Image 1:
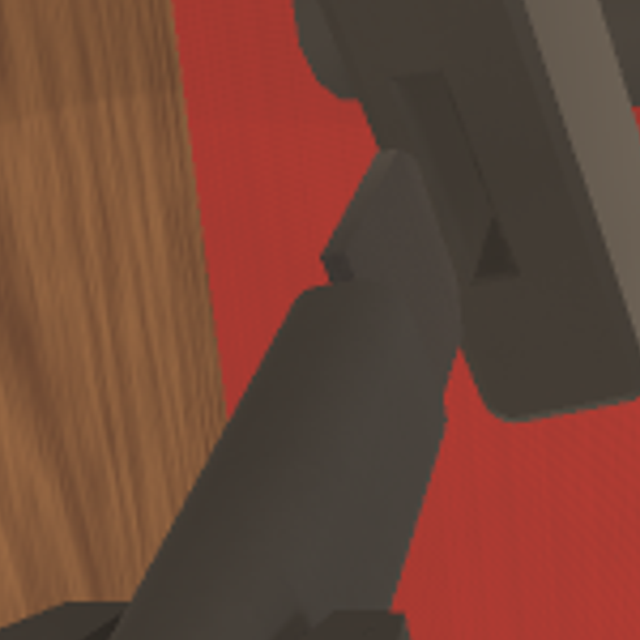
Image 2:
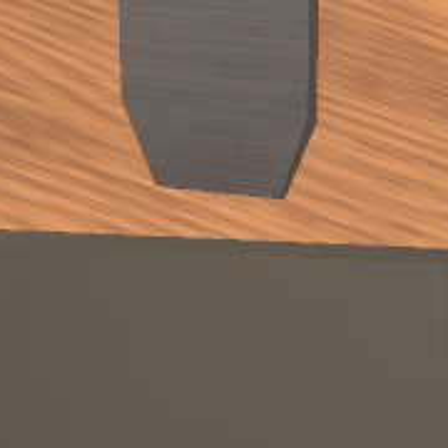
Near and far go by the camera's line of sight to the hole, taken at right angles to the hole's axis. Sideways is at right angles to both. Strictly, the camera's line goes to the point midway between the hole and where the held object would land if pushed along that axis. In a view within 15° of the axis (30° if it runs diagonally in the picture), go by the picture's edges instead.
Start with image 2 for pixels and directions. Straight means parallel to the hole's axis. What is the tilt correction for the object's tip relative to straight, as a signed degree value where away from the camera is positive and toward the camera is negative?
-3°

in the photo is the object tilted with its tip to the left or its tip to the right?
left

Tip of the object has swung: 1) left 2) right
1

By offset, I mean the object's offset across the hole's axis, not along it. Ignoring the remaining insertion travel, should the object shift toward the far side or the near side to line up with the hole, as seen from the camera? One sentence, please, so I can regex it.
It should shift toward the near side.

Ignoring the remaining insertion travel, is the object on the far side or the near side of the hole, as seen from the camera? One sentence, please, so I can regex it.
It is on the far side.

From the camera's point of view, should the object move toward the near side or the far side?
Toward the near side.
